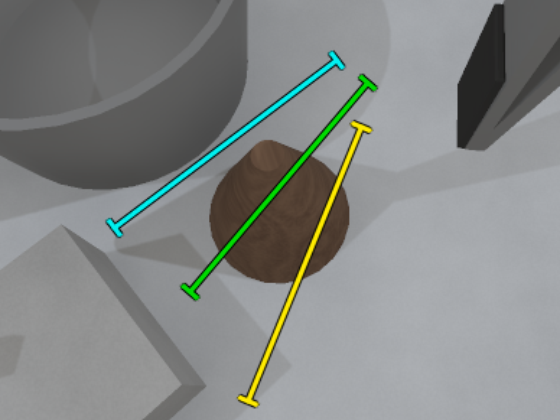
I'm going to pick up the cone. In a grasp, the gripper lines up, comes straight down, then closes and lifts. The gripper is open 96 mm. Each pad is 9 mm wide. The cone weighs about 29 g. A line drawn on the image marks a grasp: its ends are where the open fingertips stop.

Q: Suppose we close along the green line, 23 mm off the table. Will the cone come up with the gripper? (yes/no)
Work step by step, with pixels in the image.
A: Open fingertips: [190, 291] and [367, 82]
Way in: clear.
The fingers overlap it by 32 mm from their tips.
Width at the pads: 34 mm
Once gripped, the pads press on it about 20° from head-on.
Weight: about 29 g
Center of mass: [276, 199], 0 mm horizontally from the middle of where it's gripped
The pads can hold that.
Answer: yes
